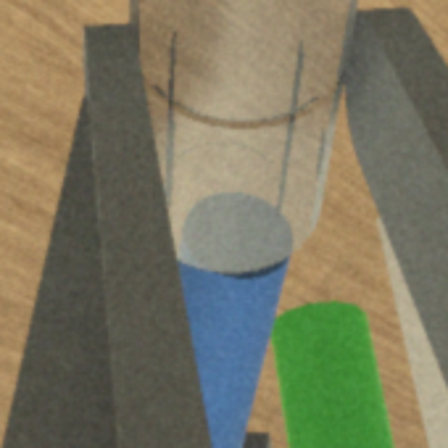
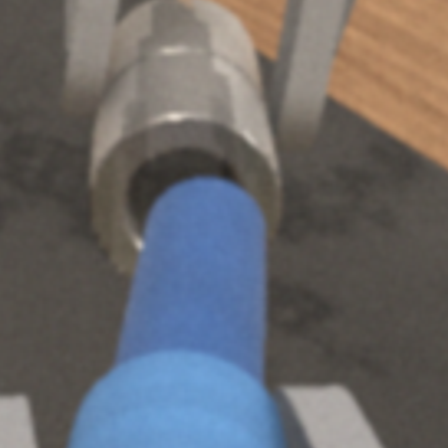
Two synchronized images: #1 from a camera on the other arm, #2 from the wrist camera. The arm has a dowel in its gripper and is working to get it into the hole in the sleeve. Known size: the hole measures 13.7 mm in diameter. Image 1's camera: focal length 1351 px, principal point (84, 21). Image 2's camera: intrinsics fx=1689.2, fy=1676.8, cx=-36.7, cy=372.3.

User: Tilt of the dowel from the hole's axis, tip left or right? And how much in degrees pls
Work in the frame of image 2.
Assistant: Right, 3 deg

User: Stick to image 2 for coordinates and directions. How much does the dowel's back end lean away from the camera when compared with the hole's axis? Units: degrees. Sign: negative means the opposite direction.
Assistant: -5

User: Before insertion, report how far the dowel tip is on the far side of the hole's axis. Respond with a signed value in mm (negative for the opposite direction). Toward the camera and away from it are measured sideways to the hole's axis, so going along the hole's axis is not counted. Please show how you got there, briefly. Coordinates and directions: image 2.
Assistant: Image 2: tip at (205, 235), hole at (184, 206)
Image 1: tip at (238, 234), hole at (223, 192)
Let g be the gap along the axis, d the offset away from image 2's camera, and s the offset to the right in image 2
s ≈ 2.1 mm
In image 2 it looks 3.4 mm out along the axis: 0.37 g + 0.93 d - 0.01 s = 3.4
In image 1 it looks 4.8 mm out along the axis: 0.6 g - 0.8 d + 0.03 s = 4.8
Solving: g = 8.4 mm, d = 0.4 mm
Final answer: 0.4
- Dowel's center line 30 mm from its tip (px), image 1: (208, 375)
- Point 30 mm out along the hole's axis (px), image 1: (211, 328)
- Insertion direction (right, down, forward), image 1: [-0.02, -0.69, -0.72]
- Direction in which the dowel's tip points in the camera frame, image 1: [0.06, -0.74, -0.67]
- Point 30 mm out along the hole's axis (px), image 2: (189, 316)
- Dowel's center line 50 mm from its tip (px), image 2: (183, 415)
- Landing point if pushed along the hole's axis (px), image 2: (203, 207)
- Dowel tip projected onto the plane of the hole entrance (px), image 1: (242, 192)

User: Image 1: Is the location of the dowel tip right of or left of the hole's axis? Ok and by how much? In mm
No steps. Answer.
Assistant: Right, 2.1 mm

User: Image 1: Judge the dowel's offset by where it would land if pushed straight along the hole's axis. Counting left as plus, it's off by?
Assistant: -2.1 mm

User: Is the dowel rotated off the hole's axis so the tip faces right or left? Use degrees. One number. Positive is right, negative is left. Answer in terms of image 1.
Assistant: 4

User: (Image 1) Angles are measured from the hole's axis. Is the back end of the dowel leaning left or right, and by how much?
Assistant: Left, 4°
